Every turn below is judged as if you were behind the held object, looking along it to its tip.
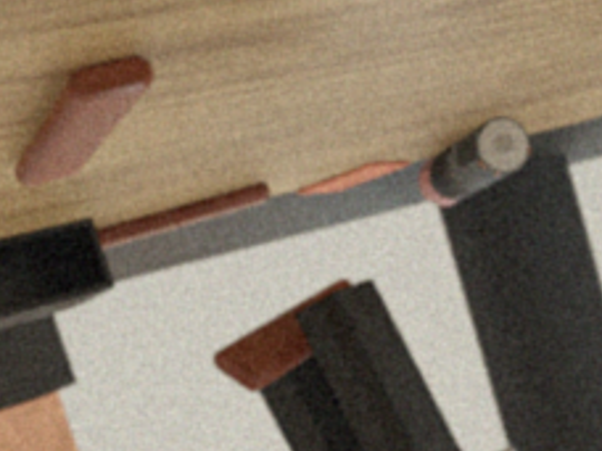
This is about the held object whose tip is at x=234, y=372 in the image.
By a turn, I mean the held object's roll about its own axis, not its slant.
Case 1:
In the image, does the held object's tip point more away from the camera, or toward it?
toward

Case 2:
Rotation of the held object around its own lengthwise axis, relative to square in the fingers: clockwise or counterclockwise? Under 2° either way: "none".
clockwise

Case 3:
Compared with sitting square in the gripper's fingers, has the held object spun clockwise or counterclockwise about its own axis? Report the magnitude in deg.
29° clockwise
